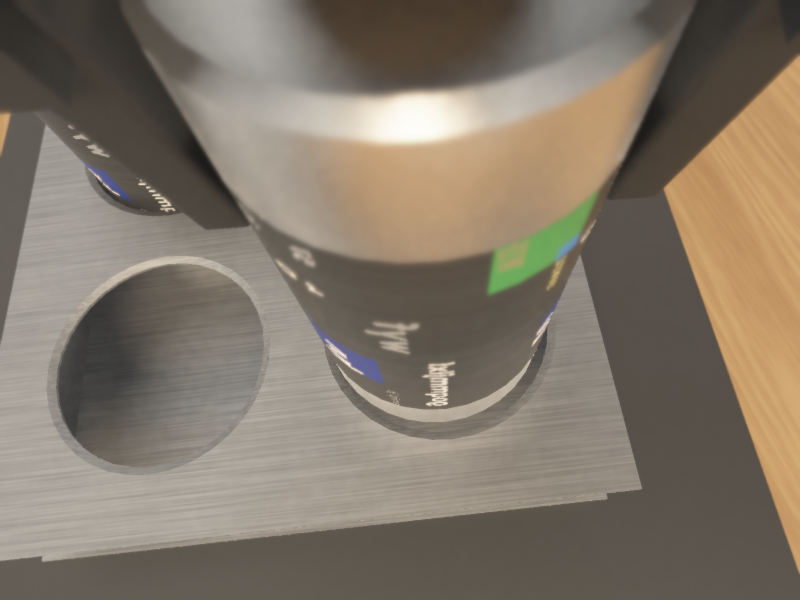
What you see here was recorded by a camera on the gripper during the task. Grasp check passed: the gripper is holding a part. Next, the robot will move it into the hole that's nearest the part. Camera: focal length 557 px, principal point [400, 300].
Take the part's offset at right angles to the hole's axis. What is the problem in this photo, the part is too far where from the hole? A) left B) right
A
